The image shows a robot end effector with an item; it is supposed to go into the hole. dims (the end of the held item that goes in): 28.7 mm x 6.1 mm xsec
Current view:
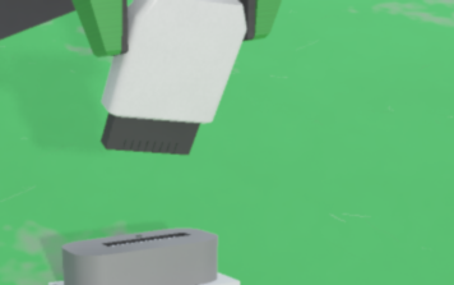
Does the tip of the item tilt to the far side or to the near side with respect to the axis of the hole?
far side
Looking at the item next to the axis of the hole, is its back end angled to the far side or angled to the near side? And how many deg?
near side, 18°
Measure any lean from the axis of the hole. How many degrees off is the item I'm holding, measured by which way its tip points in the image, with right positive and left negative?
-18°
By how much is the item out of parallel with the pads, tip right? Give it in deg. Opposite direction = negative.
-10
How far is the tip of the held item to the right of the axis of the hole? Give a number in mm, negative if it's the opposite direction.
0.0
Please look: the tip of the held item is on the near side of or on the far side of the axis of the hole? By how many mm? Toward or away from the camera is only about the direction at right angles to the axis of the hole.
Can't tell exactly from this view: probably between 8.0 mm to the near side and 2.0 mm to the far side. A closer look or another angle would help.
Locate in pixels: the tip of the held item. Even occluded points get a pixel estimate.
(144, 148)
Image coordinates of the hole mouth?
(146, 239)
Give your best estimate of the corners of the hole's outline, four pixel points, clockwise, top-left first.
(100, 243), (183, 232), (192, 234), (107, 246)
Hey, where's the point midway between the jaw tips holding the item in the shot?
(180, 47)
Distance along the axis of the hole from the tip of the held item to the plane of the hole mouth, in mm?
28.9 mm
